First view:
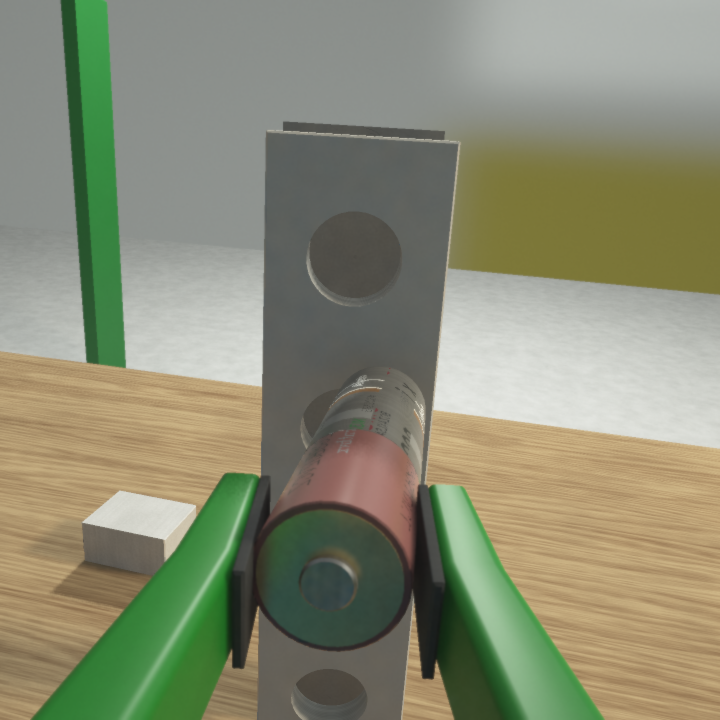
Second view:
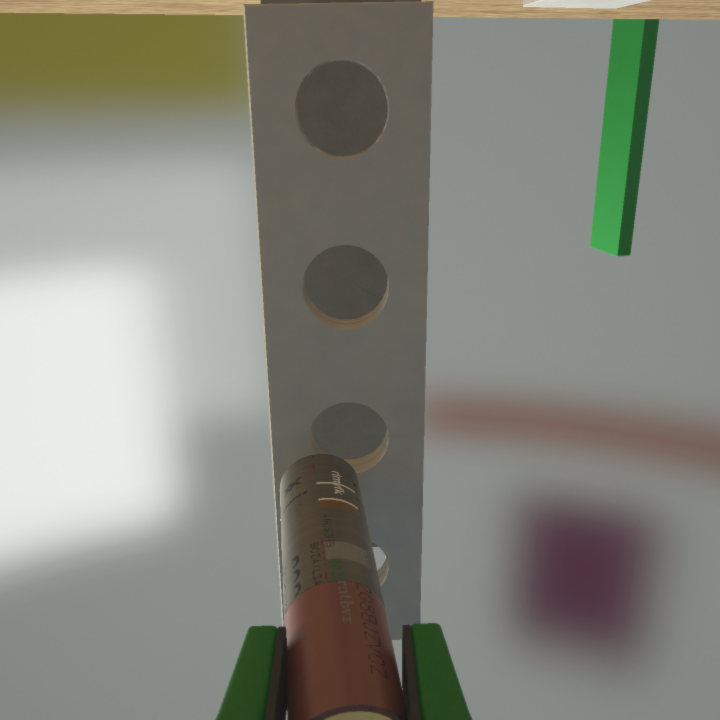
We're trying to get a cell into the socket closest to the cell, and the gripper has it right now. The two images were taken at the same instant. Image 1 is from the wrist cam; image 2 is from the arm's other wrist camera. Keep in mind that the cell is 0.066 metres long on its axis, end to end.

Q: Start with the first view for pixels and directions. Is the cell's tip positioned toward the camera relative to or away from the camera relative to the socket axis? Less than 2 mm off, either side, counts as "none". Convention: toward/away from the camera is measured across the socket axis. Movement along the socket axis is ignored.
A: toward
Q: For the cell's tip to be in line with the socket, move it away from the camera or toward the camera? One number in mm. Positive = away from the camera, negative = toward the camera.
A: +7.9
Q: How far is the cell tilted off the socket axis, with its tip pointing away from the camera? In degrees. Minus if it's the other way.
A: +6
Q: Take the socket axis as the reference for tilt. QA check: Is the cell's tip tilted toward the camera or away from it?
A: The tip is tilted 6° away from the camera.
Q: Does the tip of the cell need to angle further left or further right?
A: Further left
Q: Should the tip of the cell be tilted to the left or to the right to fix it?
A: The tip should be tilted to the left.
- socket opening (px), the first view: (344, 429)
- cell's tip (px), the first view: (380, 409)
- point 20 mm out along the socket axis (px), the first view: (341, 474)
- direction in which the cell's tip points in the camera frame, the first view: [0.12, -0.21, 0.97]
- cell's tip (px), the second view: (319, 486)
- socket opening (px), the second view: (348, 439)
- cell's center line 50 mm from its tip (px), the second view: (340, 665)
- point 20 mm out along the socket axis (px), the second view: (348, 481)
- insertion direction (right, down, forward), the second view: [0.00, -0.34, 0.94]
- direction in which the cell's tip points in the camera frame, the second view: [-0.12, -0.43, 0.90]
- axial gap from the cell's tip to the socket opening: 7.5 mm
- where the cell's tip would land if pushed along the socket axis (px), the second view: (320, 470)
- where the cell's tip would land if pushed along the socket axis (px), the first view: (379, 396)
